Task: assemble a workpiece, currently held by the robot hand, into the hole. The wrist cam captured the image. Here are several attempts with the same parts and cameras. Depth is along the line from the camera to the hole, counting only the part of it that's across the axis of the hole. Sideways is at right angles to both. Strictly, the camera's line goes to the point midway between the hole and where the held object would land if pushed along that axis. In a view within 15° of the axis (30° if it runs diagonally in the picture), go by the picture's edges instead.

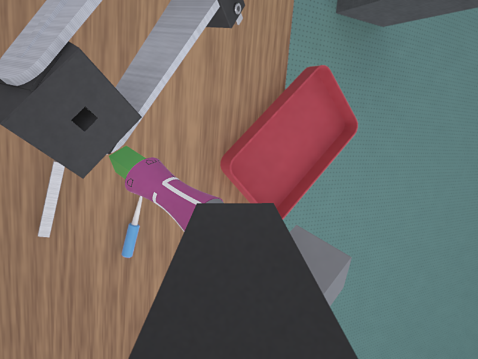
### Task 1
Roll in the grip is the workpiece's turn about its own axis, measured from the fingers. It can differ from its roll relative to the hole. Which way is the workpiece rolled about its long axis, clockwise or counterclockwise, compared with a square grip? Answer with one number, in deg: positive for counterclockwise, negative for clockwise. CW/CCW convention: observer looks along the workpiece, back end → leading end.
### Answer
7
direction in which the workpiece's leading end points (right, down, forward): [-0.74, -0.41, 0.54]

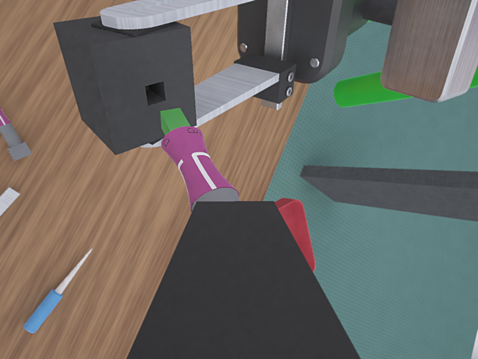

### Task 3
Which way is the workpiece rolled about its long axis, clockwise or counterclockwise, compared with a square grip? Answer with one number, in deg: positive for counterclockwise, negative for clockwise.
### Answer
-1

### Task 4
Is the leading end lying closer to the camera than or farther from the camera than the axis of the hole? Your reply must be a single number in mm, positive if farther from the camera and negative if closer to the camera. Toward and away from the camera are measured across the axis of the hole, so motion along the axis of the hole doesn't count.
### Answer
1.7

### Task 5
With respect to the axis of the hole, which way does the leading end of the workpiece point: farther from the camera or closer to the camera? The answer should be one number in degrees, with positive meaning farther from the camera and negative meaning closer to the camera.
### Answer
4
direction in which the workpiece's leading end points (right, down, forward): [-0.41, -0.66, 0.63]

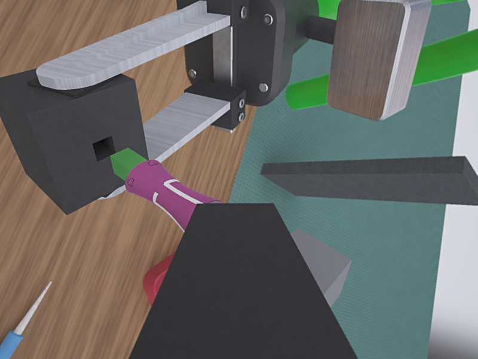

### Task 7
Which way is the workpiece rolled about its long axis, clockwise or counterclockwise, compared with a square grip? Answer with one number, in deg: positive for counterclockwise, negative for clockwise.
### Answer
0

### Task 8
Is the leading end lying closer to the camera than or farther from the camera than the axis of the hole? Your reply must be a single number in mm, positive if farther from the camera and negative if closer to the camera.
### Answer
0.0

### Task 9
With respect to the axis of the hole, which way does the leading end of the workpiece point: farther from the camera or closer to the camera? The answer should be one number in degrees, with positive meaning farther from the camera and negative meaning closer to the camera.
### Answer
0
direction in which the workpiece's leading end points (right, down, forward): [-0.74, -0.41, 0.54]

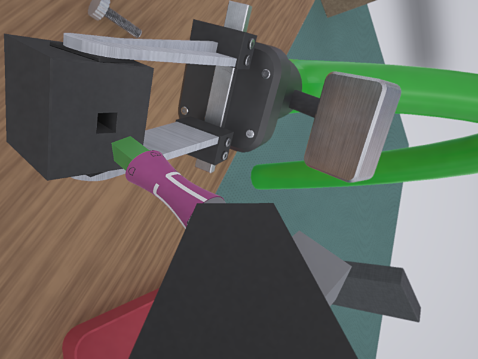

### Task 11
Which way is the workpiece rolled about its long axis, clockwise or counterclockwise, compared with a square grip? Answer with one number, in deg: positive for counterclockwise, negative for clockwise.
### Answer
-3

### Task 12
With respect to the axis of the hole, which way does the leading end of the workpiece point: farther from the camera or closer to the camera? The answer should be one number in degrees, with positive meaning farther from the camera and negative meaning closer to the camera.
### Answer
-2
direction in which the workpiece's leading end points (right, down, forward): [-0.72, -0.48, 0.51]

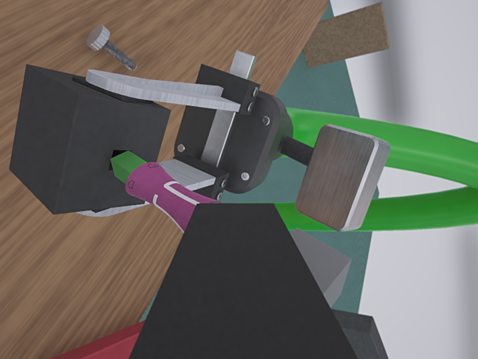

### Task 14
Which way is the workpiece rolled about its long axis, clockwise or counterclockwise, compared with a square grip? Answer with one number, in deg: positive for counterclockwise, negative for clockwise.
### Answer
0

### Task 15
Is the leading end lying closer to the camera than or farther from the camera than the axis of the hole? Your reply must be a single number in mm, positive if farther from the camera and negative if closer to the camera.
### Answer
-1.5

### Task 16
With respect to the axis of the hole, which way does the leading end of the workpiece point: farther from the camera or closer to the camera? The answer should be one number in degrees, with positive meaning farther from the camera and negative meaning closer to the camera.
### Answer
1
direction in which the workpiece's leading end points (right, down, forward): [-0.74, -0.40, 0.55]

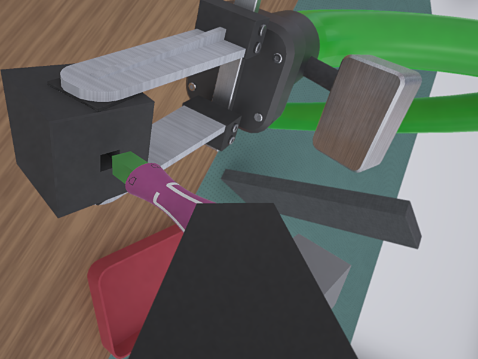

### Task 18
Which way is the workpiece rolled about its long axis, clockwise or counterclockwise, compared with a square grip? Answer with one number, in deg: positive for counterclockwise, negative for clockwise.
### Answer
-11

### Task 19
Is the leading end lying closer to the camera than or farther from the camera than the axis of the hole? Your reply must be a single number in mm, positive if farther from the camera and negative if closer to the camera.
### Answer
-3.4

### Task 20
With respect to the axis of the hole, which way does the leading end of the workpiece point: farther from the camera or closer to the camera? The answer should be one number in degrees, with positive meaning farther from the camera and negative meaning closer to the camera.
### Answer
8
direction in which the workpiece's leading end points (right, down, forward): [-0.74, -0.41, 0.54]

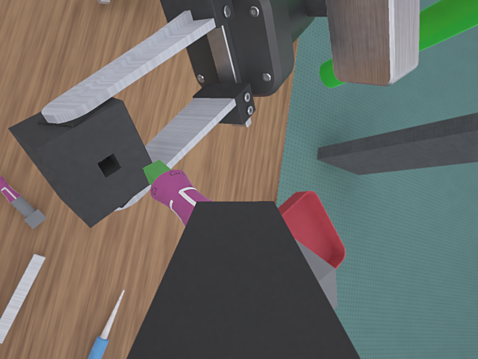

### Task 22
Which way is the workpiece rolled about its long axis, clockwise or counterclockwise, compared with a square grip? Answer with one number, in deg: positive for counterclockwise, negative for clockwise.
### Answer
9

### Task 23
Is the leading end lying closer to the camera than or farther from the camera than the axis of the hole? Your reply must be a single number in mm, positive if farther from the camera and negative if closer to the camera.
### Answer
3.4

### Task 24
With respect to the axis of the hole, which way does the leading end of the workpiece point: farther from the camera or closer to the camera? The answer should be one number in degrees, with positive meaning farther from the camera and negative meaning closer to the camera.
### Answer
5
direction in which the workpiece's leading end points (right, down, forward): [-0.56, -0.37, 0.74]

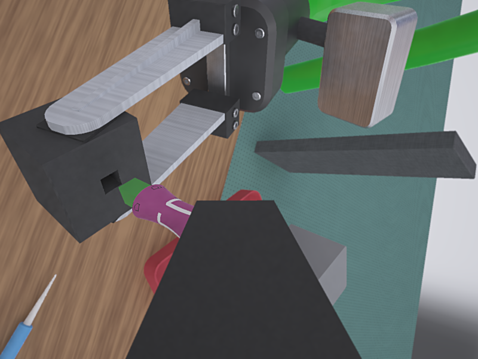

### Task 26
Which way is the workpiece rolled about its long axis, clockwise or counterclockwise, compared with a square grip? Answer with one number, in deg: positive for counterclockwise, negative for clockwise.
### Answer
3

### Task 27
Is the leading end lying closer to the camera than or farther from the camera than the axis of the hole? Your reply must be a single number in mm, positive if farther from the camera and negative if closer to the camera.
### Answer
-2.3

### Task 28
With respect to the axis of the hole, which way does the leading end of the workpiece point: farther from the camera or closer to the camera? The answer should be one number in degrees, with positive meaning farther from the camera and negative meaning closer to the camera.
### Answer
13
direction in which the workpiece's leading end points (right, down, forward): [-0.72, -0.25, 0.65]
